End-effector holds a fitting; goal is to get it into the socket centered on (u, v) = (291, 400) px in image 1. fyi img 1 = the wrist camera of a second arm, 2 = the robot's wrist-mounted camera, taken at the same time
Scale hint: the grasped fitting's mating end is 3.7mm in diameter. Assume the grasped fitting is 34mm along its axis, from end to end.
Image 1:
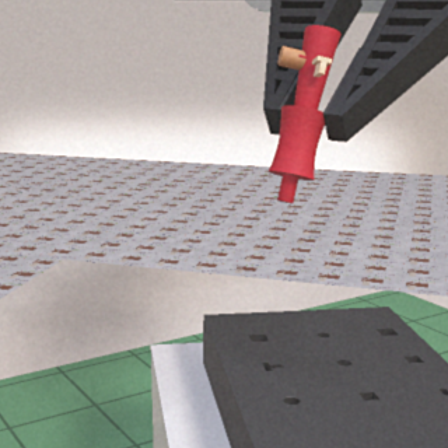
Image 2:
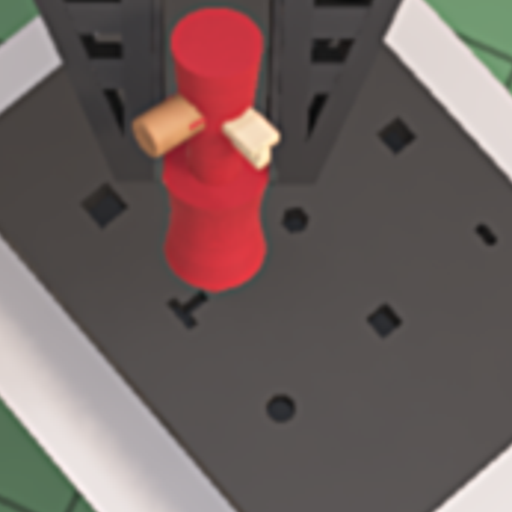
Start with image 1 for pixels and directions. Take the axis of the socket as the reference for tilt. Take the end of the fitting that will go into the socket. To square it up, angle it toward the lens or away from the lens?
Away from the lens

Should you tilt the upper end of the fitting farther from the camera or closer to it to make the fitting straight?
closer

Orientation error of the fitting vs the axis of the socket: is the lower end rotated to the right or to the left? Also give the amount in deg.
Left, 9°

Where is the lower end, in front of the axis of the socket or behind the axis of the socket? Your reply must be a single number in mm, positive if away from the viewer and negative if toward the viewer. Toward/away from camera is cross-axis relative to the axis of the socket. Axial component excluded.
9

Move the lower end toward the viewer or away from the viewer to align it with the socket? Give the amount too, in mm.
Toward, 9 mm

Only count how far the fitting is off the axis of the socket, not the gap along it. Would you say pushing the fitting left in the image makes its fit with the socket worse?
Yes

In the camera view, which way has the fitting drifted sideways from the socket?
To the left

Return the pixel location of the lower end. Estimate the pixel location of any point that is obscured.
[285, 201]

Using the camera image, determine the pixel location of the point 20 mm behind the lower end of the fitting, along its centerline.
[306, 104]

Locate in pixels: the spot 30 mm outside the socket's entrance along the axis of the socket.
[302, 279]

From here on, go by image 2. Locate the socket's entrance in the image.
[280, 408]

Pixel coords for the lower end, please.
[214, 277]

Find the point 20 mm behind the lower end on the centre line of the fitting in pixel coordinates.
[215, 154]

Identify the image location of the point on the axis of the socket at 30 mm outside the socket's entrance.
[289, 362]

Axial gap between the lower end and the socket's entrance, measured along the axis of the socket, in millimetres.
44 mm

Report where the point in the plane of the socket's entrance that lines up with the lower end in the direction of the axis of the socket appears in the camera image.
[219, 365]

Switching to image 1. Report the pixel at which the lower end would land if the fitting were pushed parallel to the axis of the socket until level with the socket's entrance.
[271, 382]

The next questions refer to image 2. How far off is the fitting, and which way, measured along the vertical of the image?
6 mm toward the top

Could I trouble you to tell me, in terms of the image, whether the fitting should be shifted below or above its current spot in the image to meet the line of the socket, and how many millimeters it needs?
Below, 6 mm
